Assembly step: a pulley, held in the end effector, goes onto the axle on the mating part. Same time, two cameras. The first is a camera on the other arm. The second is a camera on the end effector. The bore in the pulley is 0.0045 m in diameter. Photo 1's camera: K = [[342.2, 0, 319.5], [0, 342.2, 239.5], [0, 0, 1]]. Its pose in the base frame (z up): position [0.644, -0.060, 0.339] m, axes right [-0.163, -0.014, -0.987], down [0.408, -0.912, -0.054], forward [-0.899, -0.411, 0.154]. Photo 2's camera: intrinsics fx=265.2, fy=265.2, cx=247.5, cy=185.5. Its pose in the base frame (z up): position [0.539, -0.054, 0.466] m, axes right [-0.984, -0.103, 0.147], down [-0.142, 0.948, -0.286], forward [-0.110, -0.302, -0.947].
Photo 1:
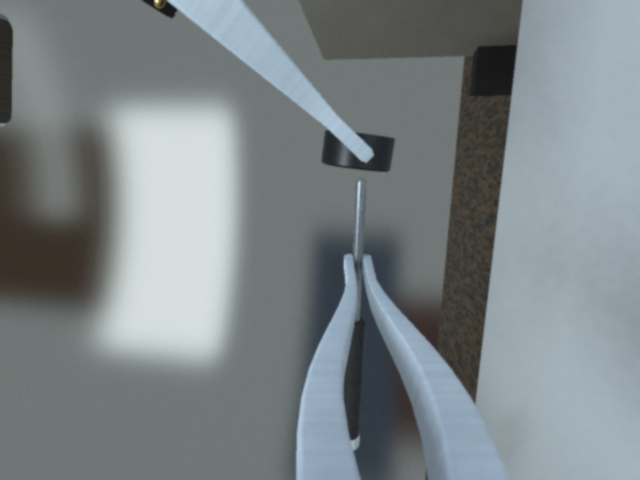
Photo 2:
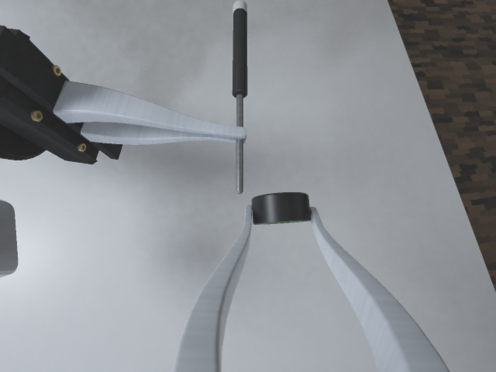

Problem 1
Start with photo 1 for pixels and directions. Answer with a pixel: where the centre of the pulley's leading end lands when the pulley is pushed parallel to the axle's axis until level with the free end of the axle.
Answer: (354, 172)
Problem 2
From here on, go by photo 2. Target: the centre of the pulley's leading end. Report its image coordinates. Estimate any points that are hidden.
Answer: (279, 196)
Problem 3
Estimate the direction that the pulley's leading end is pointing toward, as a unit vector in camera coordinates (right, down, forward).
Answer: [-0.06, -0.98, 0.18]
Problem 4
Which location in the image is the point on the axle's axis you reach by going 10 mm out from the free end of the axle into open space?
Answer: (239, 214)
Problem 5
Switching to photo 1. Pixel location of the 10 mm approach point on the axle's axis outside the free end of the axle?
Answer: (362, 148)
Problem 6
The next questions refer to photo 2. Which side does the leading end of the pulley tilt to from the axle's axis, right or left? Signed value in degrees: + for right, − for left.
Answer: -3
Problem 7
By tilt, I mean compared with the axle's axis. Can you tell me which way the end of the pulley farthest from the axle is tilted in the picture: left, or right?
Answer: Right
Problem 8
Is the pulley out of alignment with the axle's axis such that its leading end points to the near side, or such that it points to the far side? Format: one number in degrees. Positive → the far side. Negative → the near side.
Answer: -6
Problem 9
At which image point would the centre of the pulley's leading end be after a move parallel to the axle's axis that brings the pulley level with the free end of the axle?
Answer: (279, 193)
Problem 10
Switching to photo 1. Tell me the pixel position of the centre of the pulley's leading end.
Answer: (355, 167)
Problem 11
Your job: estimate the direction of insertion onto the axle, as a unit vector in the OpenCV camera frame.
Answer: [-0.01, 0.95, 0.31]
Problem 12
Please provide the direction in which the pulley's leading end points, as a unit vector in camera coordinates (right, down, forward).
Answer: [-0.12, 0.96, 0.26]
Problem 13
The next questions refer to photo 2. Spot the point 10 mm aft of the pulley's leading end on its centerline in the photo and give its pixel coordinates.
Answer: (281, 217)
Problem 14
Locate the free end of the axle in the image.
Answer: (239, 193)
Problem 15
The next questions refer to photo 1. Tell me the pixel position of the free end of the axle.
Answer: (361, 178)
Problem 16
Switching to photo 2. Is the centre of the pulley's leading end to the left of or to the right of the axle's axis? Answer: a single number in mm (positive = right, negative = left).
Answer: 19.2
